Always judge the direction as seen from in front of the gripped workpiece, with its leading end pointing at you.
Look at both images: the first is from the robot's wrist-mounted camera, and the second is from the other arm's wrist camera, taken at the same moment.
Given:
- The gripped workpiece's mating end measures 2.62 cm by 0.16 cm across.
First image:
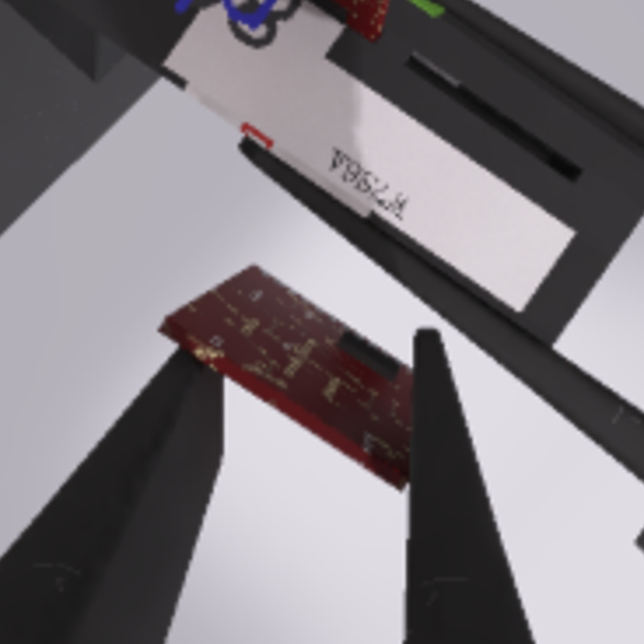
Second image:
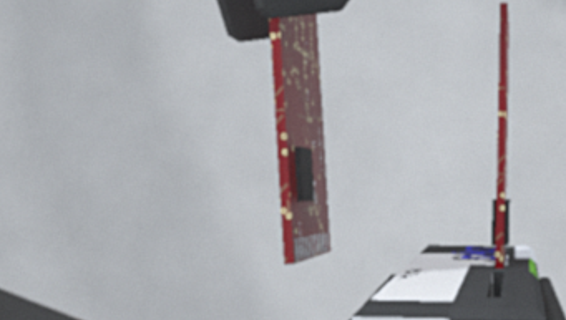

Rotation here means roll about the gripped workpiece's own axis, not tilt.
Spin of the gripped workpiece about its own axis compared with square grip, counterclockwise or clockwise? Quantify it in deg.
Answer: Counterclockwise, 32°
